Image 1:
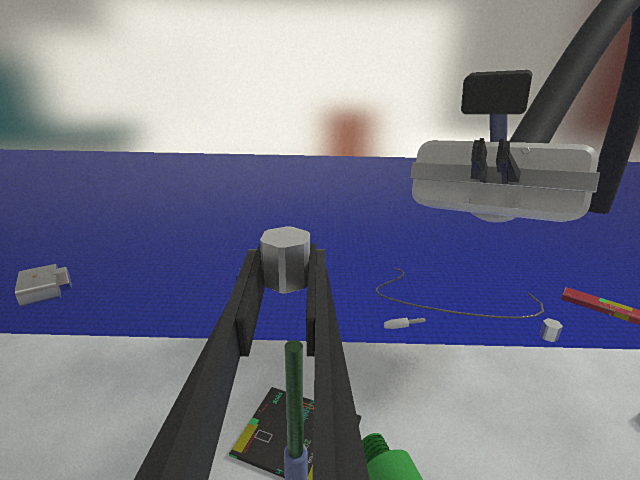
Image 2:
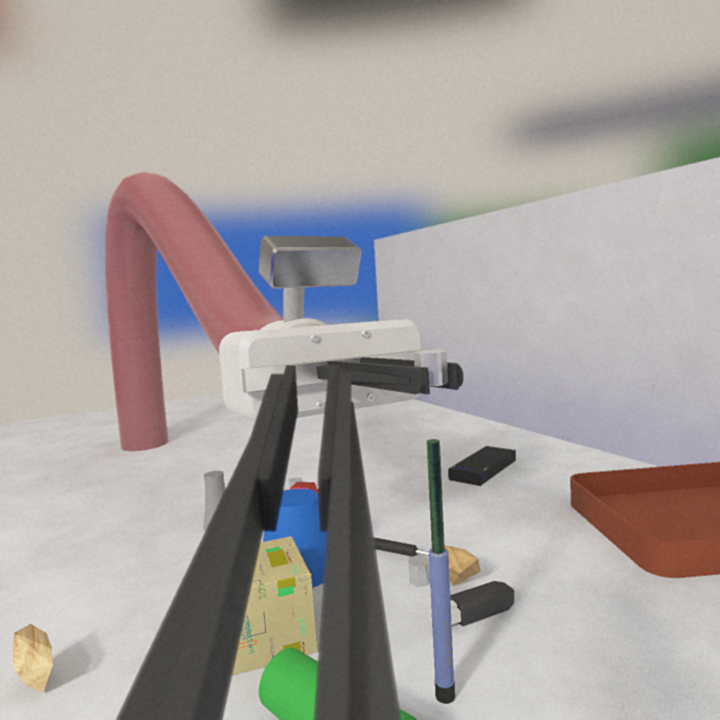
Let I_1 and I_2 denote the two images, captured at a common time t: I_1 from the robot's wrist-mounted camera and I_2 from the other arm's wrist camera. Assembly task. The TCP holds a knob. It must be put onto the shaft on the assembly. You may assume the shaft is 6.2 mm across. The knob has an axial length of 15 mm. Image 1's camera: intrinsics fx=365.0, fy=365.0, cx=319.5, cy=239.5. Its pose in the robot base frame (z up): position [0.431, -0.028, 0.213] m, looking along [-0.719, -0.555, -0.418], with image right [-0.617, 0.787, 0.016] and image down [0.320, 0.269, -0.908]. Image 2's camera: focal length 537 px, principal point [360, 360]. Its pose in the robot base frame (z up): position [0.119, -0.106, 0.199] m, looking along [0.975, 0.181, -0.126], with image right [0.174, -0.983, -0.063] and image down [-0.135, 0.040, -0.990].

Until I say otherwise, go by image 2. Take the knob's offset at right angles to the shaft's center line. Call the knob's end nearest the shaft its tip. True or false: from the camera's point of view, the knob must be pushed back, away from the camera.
False

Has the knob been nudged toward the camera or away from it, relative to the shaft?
Away from it

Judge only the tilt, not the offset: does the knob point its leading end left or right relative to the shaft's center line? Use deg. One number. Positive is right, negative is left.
0

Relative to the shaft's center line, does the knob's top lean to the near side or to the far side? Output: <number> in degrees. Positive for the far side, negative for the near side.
0

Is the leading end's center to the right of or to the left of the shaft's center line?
right

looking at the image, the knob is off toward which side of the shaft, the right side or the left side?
the right side
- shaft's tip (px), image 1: [293, 346]
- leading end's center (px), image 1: [286, 280]
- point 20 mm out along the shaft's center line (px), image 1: [292, 295]
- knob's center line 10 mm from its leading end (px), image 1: [286, 251]
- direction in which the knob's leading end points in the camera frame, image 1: [-0.02, 0.91, 0.42]
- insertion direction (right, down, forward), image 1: [-0.02, 0.91, 0.42]
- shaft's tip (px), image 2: [433, 440]
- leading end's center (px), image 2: [431, 383]
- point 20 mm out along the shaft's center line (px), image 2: [431, 398]
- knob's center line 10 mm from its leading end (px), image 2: [430, 361]
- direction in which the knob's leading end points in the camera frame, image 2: [0.06, 0.99, 0.13]
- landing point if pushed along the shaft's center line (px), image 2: [434, 439]
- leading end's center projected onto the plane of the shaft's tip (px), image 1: [288, 348]
